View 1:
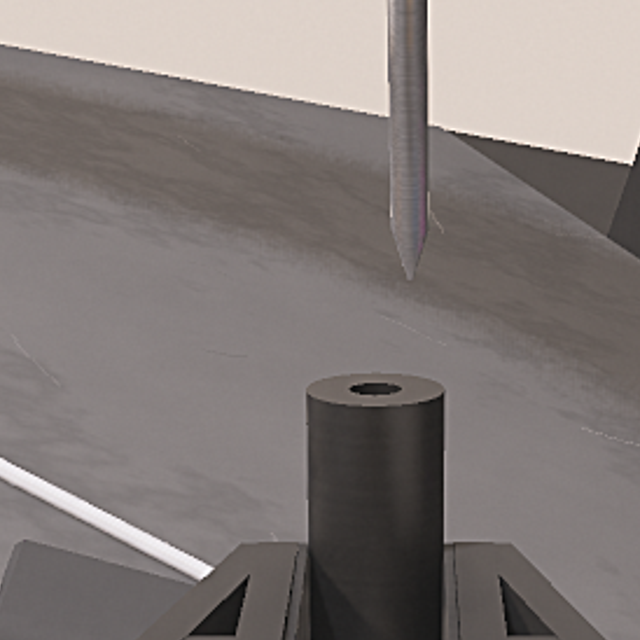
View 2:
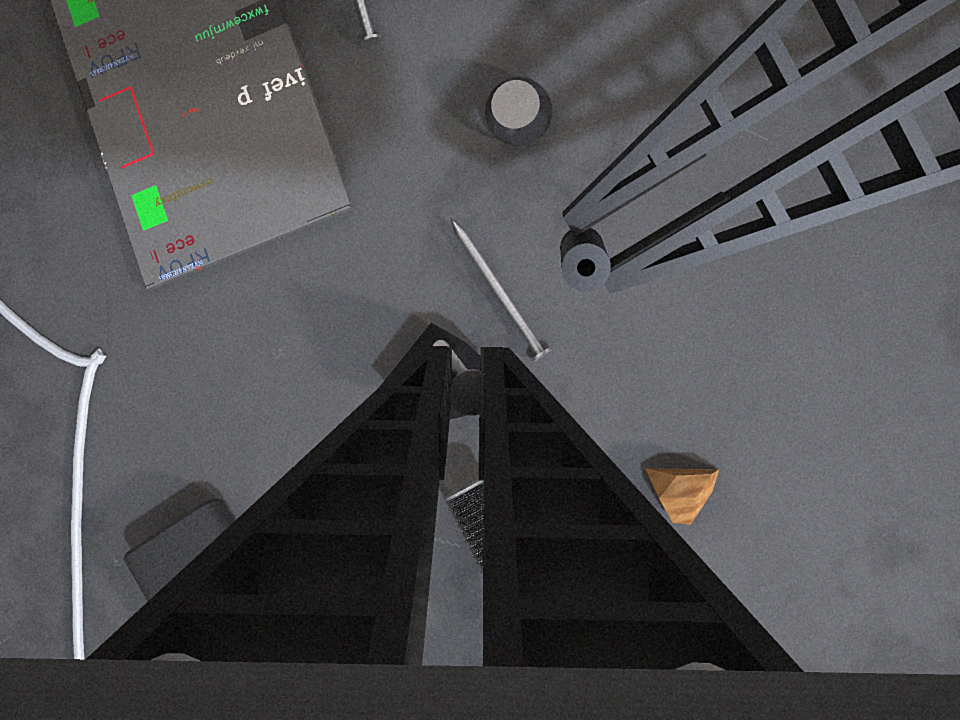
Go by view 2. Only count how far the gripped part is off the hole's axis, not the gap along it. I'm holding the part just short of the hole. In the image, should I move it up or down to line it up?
up
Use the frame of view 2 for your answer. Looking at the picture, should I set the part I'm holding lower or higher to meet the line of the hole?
higher
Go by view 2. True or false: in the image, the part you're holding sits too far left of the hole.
True
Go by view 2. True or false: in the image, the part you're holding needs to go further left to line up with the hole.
False
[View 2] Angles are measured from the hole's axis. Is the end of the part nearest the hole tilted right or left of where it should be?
left
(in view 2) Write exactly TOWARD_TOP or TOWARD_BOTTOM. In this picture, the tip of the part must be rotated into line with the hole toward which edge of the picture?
TOWARD_TOP
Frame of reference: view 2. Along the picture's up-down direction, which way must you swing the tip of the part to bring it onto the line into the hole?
Upward
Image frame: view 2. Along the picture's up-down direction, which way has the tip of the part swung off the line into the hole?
Downward
